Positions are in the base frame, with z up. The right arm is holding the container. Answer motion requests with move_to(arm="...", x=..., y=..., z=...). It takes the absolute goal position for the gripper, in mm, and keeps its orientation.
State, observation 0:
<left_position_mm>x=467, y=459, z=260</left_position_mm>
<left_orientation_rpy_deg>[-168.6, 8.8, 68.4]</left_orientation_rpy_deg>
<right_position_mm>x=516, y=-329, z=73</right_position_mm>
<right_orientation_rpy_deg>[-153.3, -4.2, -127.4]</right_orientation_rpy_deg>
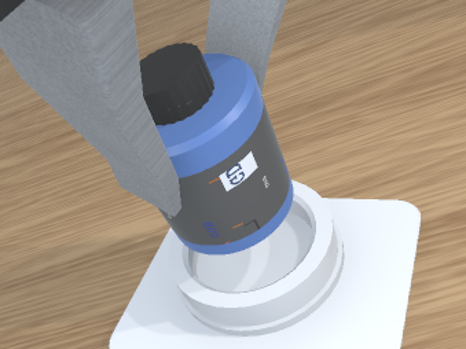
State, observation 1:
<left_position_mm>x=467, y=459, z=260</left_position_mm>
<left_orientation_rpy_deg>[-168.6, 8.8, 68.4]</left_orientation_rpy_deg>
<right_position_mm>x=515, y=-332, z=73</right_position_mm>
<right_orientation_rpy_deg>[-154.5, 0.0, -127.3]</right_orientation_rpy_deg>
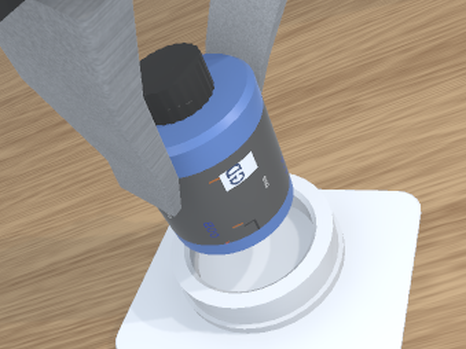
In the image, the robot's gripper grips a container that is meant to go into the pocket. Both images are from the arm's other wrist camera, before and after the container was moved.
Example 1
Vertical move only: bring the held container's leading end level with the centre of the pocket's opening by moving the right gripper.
move_to(arm="right", x=515, y=-332, z=54)
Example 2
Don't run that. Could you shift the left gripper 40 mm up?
move_to(arm="left", x=467, y=459, z=300)
